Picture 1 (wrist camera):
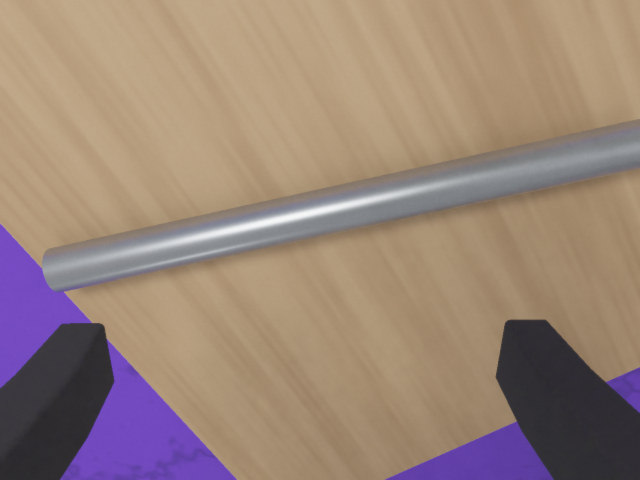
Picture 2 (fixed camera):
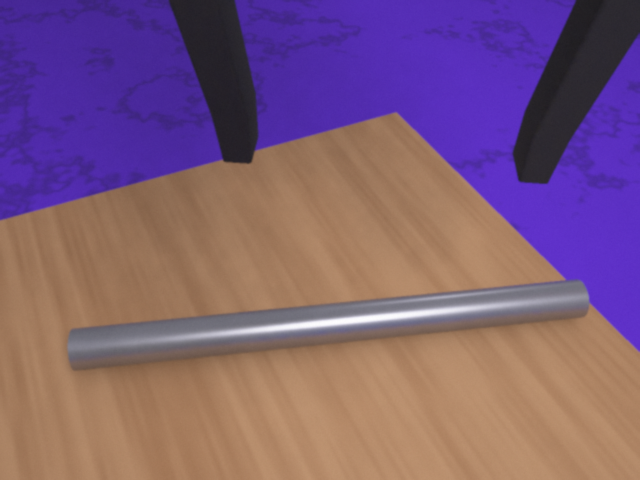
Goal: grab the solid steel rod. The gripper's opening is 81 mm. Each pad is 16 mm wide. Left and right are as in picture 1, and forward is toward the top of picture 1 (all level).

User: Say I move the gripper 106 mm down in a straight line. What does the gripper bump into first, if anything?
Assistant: The solid steel rod
